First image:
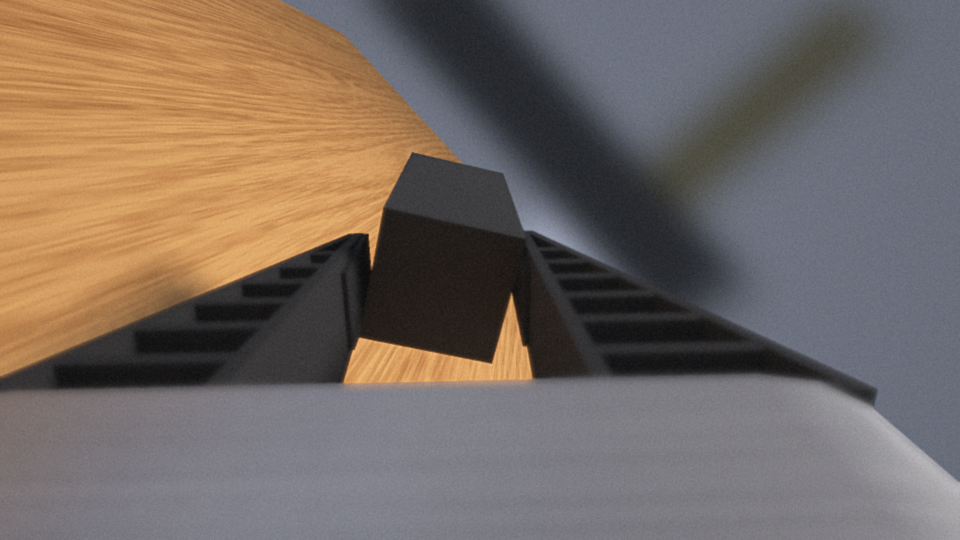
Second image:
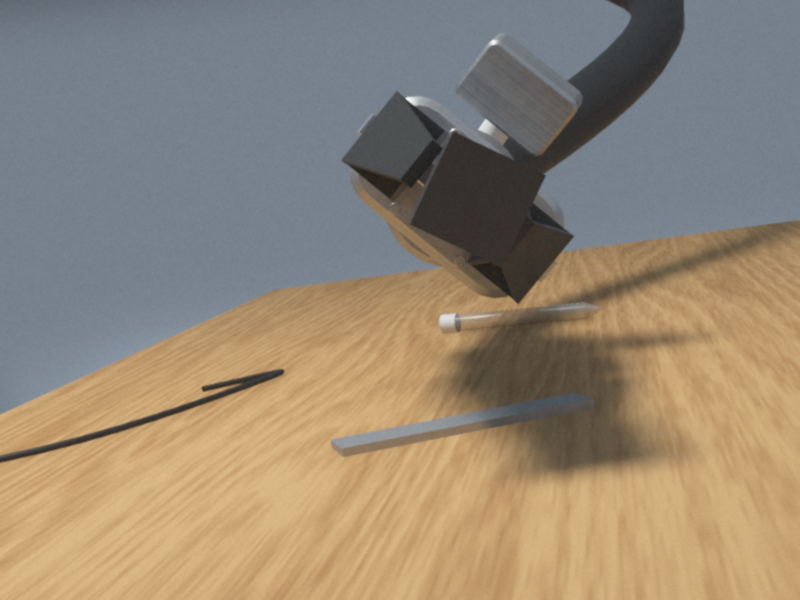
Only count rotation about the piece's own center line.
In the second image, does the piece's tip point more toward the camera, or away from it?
toward
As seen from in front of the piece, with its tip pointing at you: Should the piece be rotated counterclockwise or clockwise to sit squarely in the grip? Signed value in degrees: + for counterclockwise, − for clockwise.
-14
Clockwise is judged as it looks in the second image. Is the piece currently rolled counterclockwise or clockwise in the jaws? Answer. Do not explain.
counterclockwise
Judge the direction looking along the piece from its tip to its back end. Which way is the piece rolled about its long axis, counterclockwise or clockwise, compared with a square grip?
counterclockwise
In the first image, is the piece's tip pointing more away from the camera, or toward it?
away
